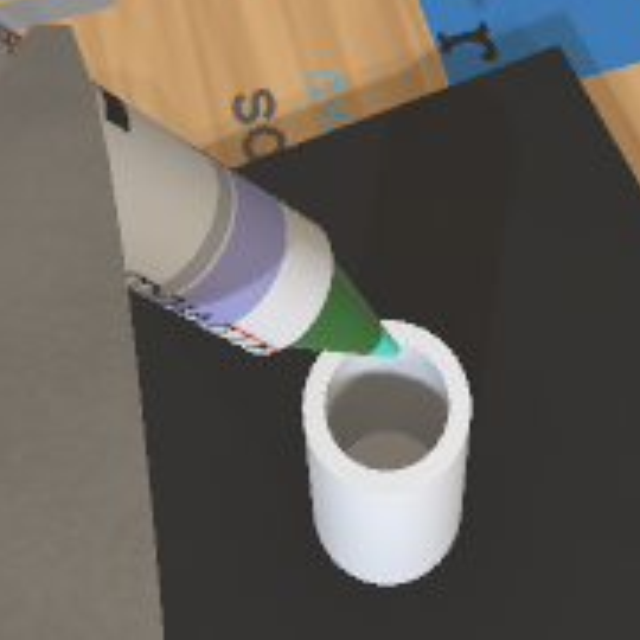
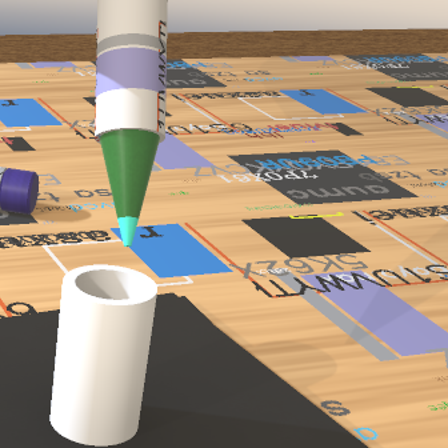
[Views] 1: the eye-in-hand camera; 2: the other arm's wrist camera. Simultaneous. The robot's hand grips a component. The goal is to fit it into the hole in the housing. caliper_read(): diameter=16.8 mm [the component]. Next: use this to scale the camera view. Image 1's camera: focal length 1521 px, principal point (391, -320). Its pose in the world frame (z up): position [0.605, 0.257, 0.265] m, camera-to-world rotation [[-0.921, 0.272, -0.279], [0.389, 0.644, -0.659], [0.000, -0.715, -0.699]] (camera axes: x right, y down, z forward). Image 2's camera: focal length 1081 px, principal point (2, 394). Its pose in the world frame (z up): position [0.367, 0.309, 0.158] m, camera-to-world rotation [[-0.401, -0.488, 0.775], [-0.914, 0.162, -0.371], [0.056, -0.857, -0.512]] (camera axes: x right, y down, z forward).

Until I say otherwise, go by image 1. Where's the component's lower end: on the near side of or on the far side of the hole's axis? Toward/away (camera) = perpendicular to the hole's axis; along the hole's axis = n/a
Far side

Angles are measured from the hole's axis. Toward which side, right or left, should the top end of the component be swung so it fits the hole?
right
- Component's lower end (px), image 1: (394, 351)
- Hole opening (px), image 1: (386, 404)
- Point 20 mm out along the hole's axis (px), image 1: (386, 344)
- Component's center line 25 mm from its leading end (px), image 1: (282, 286)
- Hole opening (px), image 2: (110, 284)
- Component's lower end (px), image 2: (127, 246)
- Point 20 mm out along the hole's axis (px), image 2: (119, 206)
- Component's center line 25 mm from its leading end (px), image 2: (129, 142)
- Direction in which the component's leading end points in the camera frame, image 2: [-0.03, 1.00, -0.05]
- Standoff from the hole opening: 11 mm
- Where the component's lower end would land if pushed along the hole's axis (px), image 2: (122, 286)
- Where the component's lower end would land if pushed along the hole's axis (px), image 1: (394, 382)
